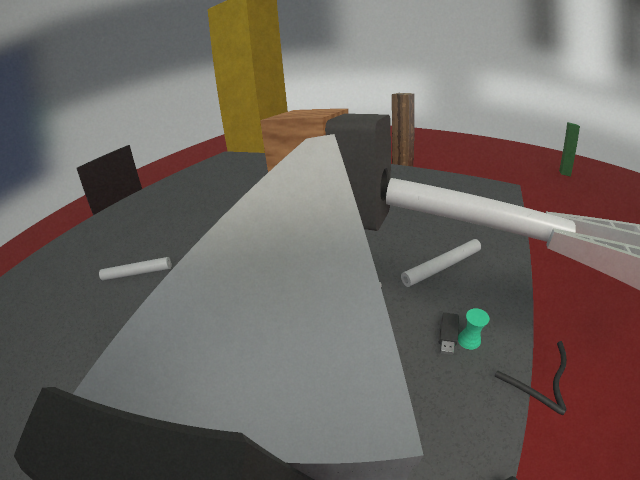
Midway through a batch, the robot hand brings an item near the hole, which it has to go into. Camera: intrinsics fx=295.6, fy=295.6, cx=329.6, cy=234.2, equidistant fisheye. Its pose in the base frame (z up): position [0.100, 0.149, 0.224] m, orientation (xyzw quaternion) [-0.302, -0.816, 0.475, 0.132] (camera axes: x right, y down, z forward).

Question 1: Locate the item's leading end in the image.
(389, 191)
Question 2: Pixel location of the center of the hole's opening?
(384, 184)
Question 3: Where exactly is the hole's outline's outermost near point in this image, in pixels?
(381, 183)
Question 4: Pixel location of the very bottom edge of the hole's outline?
(383, 199)
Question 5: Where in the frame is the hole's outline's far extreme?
(388, 184)
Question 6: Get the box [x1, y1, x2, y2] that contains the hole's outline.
[380, 169, 388, 199]
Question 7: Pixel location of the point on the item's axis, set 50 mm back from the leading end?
(464, 207)
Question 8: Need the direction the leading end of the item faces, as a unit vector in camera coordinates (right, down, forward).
[-0.92, -0.22, 0.32]
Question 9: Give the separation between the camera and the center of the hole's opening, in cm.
18.8 cm
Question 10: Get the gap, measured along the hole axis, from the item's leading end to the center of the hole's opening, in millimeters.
1.9 mm
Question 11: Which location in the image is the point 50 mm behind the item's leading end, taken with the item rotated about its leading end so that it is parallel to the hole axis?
(465, 201)
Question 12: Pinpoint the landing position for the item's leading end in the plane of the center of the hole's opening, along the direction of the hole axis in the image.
(386, 190)
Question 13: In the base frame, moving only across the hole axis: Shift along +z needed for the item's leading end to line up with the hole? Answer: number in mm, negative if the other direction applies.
6.2
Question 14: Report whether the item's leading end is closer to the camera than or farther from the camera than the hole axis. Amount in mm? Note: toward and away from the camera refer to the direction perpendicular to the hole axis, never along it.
Can't tell exactly from this view: probably between 3.0 mm farther and 15.0 mm farther. I'd look again from closer, or from another side.
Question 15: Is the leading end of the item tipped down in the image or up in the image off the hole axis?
up
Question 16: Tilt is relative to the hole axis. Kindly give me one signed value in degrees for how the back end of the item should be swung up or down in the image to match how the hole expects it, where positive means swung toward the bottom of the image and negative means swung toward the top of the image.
-4°
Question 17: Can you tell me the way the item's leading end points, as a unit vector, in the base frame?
[0.48, -0.87, 0.09]
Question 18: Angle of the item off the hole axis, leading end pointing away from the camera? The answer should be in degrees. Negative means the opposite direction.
-3
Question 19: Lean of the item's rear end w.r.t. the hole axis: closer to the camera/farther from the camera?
farther
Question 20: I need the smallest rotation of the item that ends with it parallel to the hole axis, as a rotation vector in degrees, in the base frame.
[5, 2, -2]
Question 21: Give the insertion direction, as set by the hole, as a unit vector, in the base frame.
[0.46, -0.89, 0.00]
